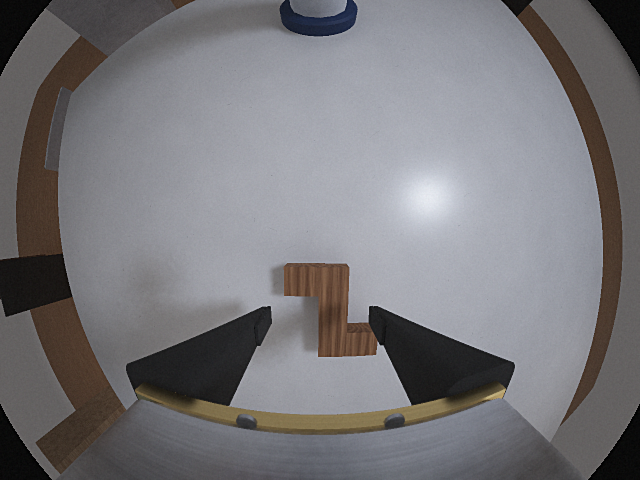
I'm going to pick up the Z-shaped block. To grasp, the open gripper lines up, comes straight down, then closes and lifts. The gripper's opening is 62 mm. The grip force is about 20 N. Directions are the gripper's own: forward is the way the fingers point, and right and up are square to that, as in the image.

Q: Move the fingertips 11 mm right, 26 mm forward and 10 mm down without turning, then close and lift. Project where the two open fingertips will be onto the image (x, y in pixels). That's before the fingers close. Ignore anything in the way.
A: [293, 314] and [374, 313]

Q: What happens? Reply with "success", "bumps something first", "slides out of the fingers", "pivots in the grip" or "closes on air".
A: closes on air
